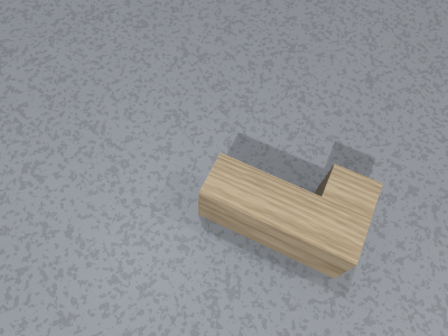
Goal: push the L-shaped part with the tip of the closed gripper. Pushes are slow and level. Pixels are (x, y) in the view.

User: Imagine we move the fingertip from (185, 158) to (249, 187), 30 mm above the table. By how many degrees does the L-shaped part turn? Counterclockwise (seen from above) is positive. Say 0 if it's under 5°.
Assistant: 0
